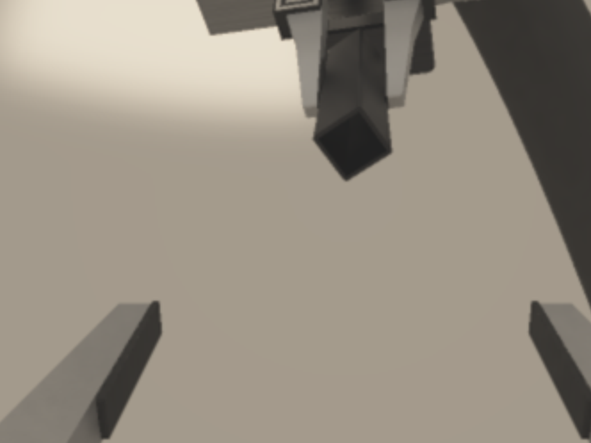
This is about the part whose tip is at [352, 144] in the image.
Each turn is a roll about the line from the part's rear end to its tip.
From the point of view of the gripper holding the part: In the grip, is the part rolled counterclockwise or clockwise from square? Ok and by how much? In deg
clockwise, 26 degrees
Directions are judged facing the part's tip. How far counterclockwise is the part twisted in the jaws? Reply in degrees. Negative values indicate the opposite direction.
26
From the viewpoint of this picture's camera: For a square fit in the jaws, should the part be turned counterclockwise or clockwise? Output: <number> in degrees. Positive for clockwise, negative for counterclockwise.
26
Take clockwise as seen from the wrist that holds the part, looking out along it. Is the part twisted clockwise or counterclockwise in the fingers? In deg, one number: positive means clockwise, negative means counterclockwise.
26
